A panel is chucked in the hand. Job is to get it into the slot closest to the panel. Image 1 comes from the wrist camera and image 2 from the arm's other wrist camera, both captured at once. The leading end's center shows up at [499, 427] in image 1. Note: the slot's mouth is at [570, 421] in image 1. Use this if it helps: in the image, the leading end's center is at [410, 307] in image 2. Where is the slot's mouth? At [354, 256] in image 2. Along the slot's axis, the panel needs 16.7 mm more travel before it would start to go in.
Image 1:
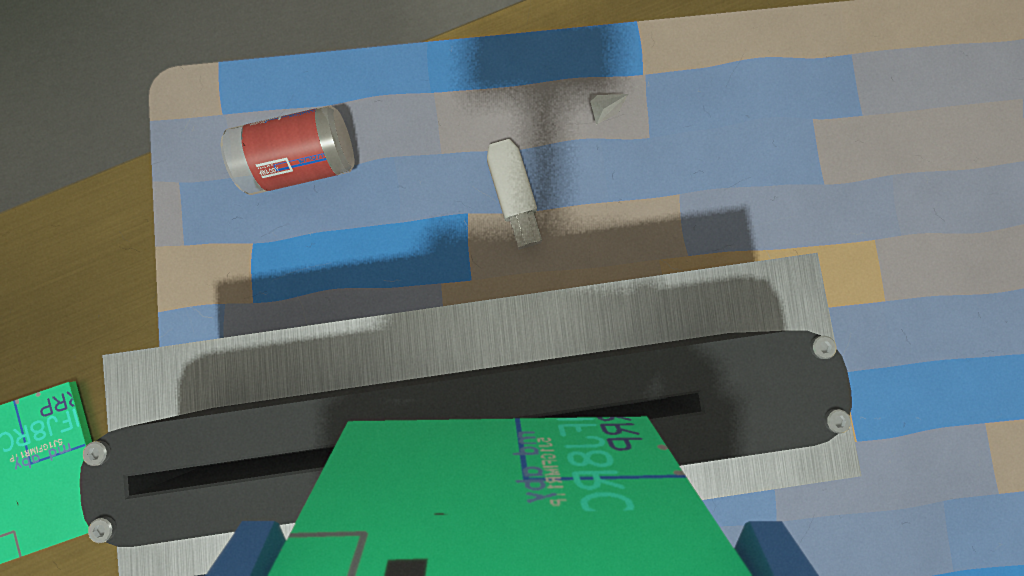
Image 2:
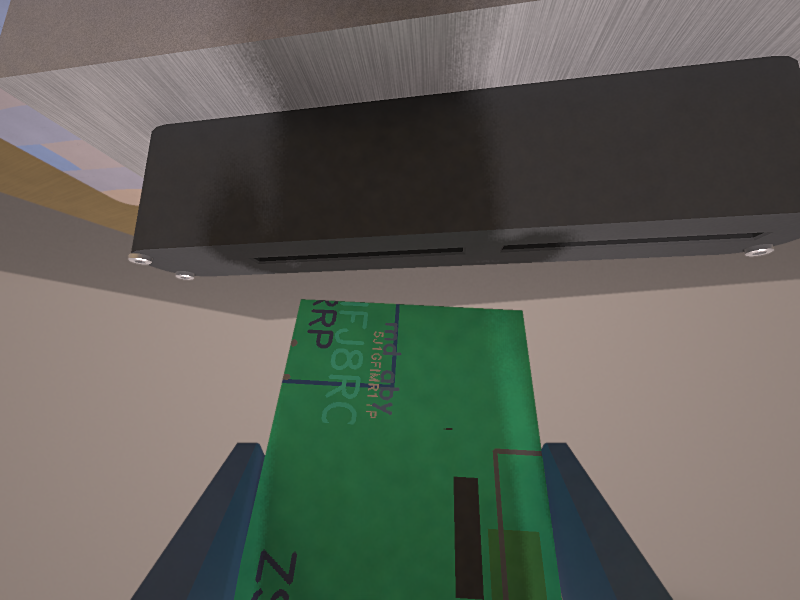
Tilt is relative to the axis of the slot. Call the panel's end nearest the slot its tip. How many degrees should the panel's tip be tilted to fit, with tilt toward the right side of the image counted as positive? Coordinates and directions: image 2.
-4°
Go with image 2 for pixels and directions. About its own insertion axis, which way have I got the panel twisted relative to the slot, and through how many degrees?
Clockwise, through 8 degrees.
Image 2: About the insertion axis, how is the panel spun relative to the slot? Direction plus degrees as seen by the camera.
CW 8°
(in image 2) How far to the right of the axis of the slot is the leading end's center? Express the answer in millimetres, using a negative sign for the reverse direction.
+18.0
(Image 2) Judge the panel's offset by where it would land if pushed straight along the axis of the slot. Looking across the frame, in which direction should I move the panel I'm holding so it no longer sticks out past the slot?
To the left.
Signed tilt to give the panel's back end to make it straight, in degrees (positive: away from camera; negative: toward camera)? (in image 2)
+18°
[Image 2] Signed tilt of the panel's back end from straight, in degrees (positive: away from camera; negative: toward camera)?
-18°
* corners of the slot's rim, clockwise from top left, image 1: [437, 431], [699, 392], [702, 411], [439, 450]
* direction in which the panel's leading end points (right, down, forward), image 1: [-0.05, -0.21, 0.98]
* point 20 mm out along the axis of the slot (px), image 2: [353, 317]
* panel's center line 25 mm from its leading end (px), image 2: [407, 386]
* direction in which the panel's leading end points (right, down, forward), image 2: [0.05, -0.87, 0.49]
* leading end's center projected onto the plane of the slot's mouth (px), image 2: [410, 257]
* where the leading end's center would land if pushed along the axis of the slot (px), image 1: [500, 418]
